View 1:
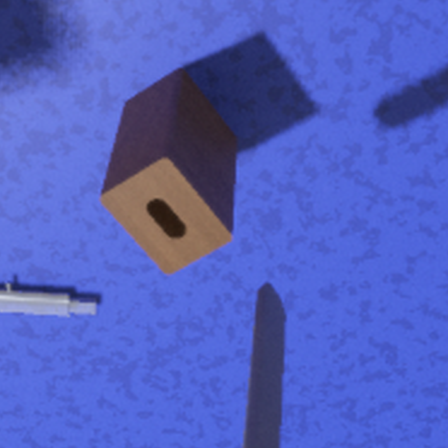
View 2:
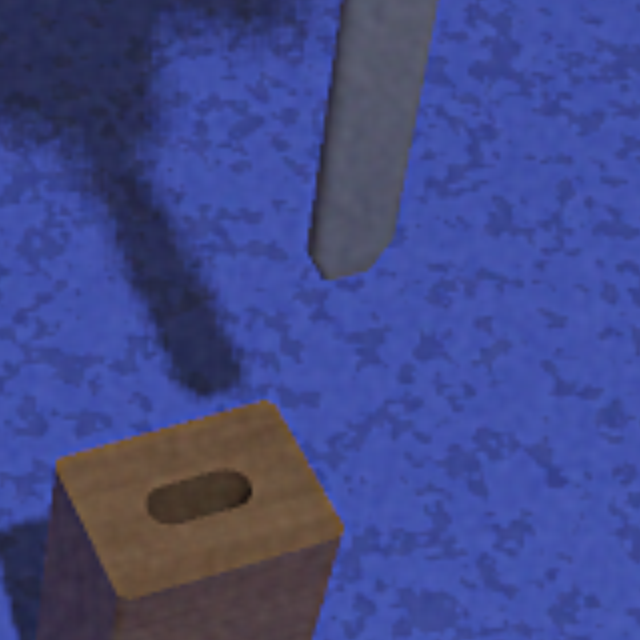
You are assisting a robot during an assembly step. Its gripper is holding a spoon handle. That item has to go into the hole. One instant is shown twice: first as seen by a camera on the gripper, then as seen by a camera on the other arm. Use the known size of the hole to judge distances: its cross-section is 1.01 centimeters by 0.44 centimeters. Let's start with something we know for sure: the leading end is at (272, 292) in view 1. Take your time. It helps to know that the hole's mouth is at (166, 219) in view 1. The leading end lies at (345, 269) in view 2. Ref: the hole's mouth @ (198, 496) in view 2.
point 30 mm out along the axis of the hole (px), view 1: (151, 321)
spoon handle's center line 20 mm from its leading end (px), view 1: (267, 361)
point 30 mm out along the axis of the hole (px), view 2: (243, 275)
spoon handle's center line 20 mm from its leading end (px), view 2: (371, 116)
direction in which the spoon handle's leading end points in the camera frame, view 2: [0.02, 0.54, 0.84]
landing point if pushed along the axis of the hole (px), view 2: (325, 348)
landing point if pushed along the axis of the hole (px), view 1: (272, 256)
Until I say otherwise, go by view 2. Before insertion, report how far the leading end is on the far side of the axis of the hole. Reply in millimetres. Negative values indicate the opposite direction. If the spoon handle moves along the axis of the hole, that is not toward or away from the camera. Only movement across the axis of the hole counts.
20.2
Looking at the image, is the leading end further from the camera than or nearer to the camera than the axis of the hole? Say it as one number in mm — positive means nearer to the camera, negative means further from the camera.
-20.2
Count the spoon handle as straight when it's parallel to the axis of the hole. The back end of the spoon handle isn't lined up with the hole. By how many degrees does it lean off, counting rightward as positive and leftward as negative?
-3.2°
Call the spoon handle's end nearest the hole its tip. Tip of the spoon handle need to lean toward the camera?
Yes
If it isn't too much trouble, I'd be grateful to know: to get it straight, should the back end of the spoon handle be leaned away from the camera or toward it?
Away
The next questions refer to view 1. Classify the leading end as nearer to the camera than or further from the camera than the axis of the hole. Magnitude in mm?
7.0 mm further
